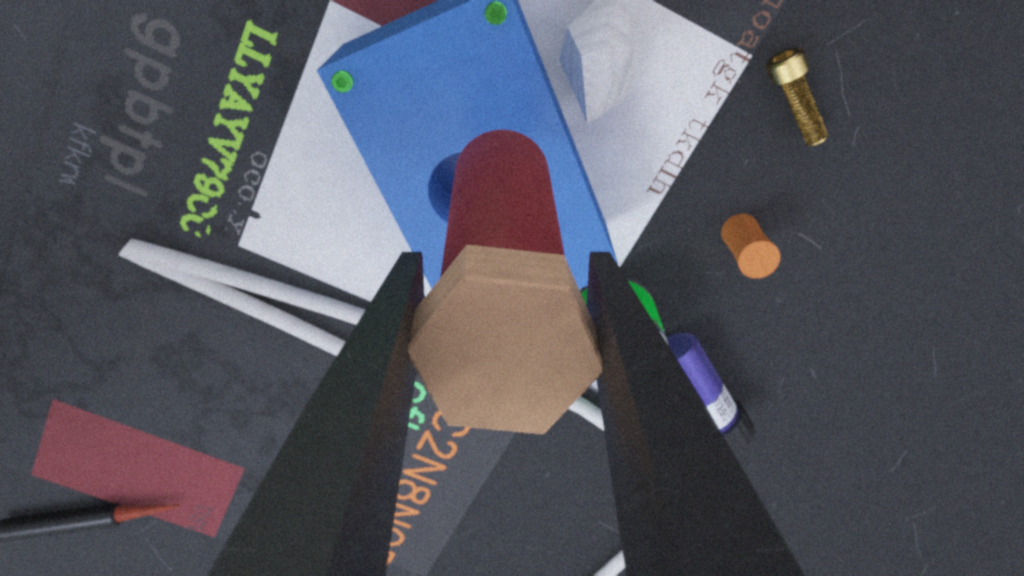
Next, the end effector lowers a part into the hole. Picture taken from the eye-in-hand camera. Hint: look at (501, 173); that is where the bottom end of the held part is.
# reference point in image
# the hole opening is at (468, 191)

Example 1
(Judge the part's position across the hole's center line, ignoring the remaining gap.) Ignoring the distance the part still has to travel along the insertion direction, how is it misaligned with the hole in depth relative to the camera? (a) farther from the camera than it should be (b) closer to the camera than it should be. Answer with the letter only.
b
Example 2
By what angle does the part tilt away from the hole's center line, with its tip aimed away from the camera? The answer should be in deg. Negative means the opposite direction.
0.1
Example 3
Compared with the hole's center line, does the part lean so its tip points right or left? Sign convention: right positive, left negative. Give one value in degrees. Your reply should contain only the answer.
-0.7
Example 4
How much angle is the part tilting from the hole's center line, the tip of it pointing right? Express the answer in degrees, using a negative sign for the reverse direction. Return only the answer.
-0.7
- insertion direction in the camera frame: [0.00, -0.46, 0.89]
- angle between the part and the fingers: 0.7°
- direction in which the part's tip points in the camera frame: [-0.01, -0.46, 0.89]
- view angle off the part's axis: 19.0°
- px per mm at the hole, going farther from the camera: 3.1
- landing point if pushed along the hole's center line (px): (502, 141)
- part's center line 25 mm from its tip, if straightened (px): (501, 208)
